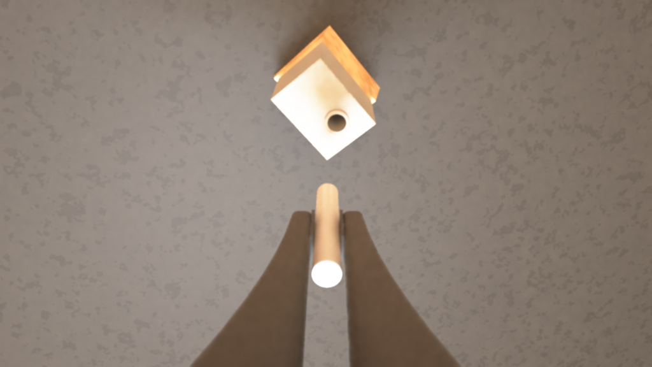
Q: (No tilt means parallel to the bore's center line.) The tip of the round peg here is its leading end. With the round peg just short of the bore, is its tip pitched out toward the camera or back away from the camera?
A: Back away from the camera
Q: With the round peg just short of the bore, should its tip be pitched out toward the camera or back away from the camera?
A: Out toward the camera
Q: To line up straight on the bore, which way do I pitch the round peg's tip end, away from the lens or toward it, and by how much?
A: Toward the lens, 7.9°
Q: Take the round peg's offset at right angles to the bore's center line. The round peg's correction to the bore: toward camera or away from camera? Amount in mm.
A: Toward camera, 14 mm.
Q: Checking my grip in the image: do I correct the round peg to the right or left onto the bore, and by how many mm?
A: Right, 3 mm
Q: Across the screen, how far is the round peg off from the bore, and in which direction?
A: 3 mm to the left
